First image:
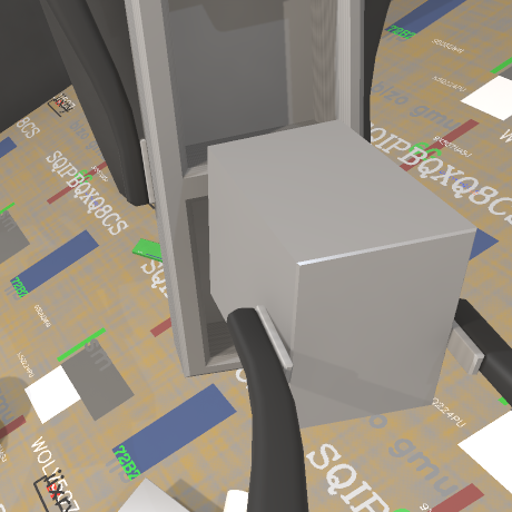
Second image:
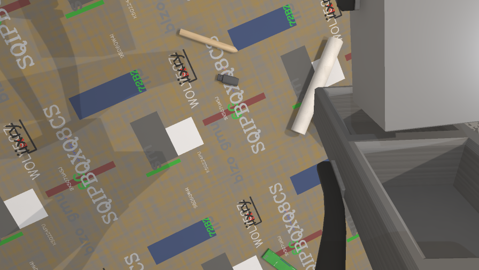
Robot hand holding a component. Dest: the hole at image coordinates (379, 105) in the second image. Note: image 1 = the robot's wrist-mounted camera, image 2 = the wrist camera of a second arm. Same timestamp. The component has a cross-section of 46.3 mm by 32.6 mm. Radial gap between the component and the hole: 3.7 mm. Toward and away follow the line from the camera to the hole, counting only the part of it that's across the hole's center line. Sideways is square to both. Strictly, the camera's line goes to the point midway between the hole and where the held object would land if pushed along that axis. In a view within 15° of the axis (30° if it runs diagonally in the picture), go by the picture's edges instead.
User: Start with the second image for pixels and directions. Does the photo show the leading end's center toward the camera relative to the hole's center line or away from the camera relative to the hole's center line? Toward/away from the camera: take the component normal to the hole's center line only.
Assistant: Toward
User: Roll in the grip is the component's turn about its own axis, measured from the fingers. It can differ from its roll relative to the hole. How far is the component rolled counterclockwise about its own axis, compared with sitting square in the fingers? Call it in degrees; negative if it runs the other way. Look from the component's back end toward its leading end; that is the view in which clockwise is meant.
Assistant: +6
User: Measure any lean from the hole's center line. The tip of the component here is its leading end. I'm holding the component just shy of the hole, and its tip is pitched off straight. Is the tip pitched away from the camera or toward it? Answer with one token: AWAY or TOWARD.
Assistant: TOWARD
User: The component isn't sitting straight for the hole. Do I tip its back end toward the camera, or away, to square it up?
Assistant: Toward
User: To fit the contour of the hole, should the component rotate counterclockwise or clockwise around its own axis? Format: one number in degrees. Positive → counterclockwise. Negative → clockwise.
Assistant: +2
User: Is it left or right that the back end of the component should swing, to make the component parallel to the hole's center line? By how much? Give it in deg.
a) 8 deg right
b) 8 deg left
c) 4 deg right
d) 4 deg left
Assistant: a
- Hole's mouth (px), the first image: (272, 275)
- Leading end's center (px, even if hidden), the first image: (269, 212)
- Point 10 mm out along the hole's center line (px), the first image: (282, 291)
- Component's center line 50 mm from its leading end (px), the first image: (363, 330)
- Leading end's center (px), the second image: (407, 109)
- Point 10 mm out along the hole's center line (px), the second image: (382, 86)
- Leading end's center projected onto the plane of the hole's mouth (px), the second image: (403, 127)
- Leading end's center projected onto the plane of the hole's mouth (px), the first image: (260, 201)
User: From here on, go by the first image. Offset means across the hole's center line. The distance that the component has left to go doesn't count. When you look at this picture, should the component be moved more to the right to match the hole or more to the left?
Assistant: right
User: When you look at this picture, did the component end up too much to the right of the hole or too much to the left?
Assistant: left
